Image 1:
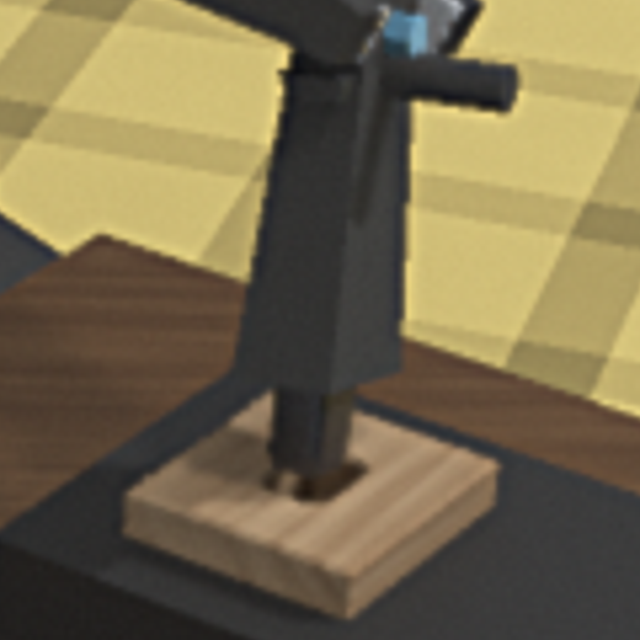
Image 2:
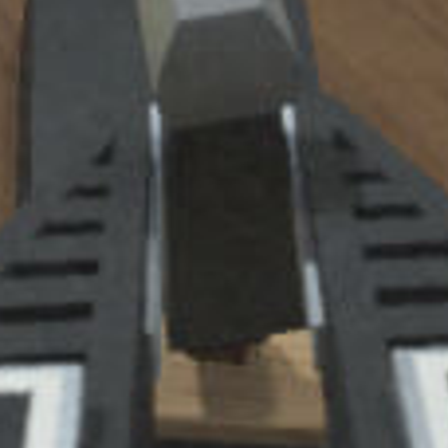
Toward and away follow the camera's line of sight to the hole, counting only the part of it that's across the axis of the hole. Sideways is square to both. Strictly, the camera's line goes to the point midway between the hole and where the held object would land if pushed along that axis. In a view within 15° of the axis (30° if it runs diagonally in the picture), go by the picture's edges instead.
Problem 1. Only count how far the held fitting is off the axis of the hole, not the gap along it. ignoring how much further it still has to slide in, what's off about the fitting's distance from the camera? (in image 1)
it's too close
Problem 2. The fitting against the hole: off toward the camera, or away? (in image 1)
toward the camera
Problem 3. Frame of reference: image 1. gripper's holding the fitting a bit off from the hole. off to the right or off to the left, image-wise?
to the left
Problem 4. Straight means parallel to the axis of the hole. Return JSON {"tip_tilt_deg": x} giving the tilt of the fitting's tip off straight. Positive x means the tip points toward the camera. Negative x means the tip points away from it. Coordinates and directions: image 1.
{"tip_tilt_deg": 18.0}
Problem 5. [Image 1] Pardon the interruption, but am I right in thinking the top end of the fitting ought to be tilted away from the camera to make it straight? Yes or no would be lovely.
No
